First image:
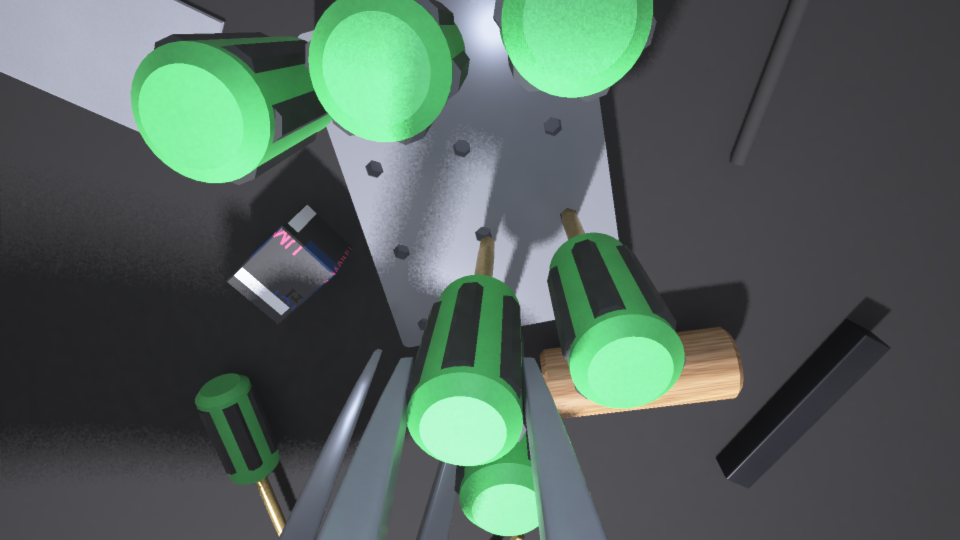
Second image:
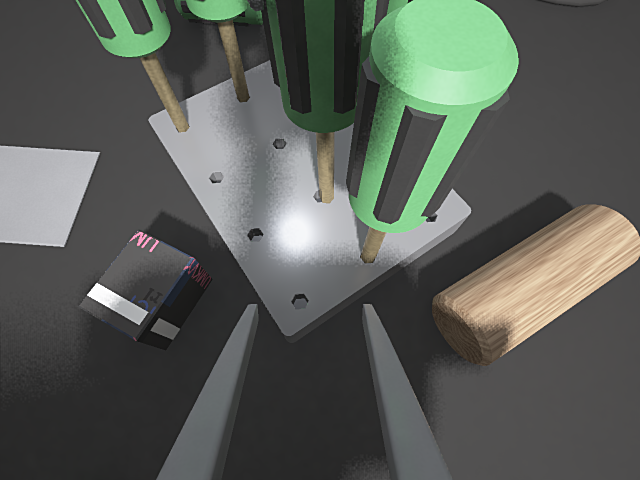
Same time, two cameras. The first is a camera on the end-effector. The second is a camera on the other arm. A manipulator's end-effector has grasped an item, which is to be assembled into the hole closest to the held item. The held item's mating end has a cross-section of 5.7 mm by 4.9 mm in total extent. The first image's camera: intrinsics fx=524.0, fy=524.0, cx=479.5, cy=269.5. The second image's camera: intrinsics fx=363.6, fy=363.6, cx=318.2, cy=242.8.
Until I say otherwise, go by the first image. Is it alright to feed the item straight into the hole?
Not yet. Swing the item's tail end 2 degrees right, pivoting on its tip. Twist it 13 degrees counterclockwise, as seen from its tail end. Shift the item 2 mm left and 3 mm toward the camera. Then push it straight in.
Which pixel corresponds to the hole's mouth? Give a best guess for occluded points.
(483, 234)
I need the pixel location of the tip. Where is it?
(487, 243)
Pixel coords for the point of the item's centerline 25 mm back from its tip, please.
(483, 271)
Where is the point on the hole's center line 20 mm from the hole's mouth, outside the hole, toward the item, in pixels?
(482, 257)
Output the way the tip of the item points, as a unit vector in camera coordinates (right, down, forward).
[0.06, -0.40, 0.91]
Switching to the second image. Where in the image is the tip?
(326, 198)
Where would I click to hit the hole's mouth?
(320, 196)
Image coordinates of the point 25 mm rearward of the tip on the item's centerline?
(325, 160)
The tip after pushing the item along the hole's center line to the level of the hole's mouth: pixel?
(326, 200)
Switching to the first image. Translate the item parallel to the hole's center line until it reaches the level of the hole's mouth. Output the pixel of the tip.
(487, 241)
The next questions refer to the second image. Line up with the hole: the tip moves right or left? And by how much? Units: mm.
2 mm left
